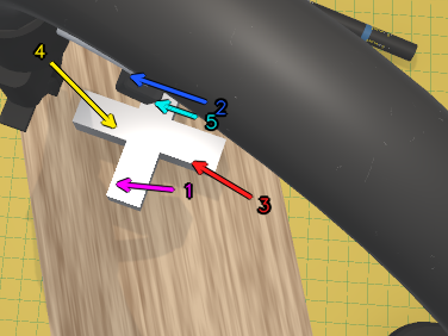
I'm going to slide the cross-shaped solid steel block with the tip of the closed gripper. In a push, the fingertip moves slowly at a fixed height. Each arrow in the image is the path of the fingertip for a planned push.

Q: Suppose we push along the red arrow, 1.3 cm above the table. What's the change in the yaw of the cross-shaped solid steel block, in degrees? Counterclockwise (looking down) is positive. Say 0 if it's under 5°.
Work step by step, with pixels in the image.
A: The push goes from [250, 196] to [194, 163].
In the image, it goes mostly left.
The center of mass is at [149, 134].
The push's line passes through the center of mass.
Pushing left, through the center of mass, slides it with almost no turn.
Answer: 0
